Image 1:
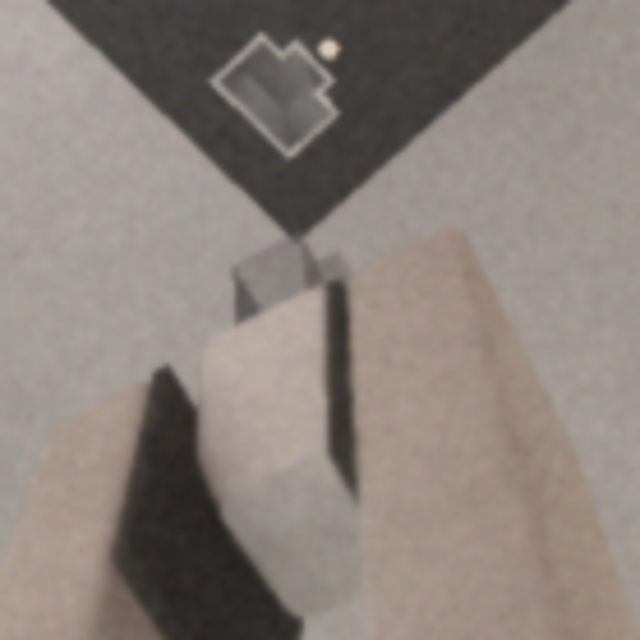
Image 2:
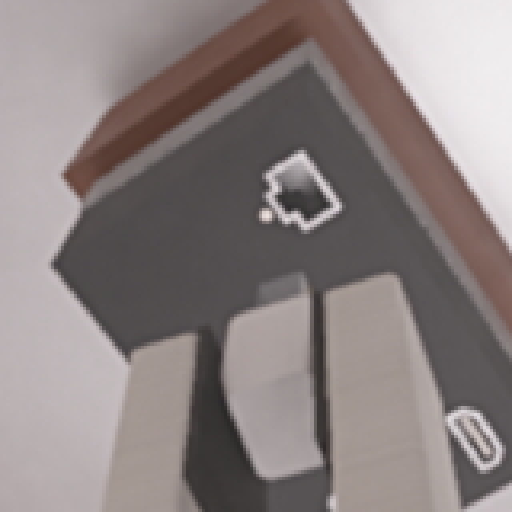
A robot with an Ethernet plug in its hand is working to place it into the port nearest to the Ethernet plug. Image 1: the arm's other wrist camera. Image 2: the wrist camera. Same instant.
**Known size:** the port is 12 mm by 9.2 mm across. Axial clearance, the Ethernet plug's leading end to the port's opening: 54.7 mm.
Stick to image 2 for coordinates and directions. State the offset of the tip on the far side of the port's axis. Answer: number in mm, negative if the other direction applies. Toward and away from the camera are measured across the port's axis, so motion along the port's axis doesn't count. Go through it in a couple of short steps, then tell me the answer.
Image 2: tip at [293, 312], port at [303, 191]
Image 1: tip at [297, 298], port at [275, 97]
Let g be the gap along the axis, d the offset away from image 2's camera, and s the offset to the right in image 2
s ≈ 0.0 mm
In image 2 it looks 17.8 mm out along the axis: 0.33 g + 0.95 d = 17.8
In image 1 it looks 17.6 mm out along the axis: 0.32 g - 0.95 d - 0.01 s = 17.6
Solving: g = 54.5 mm, d = -0.2 mm
Final answer: -0.2

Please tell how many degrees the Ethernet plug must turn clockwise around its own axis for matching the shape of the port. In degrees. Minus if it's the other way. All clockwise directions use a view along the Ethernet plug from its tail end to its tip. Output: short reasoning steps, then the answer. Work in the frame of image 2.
Across its tip, its midline runs from [265, 320] to [322, 303]
Matched to the port, that would run from [269, 327] to [318, 297]
So it's rolled about 15° clockwise
Final answer: -15
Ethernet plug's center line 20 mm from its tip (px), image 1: [309, 417]
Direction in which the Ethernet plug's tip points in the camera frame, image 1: [-0.06, -0.55, 0.83]
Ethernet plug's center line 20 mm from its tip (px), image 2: [289, 370]
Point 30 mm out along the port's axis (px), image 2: [298, 249]
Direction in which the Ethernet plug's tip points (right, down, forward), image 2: [0.03, -0.34, 0.94]
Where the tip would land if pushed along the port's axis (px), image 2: [303, 191]
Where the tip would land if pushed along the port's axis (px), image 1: [275, 97]
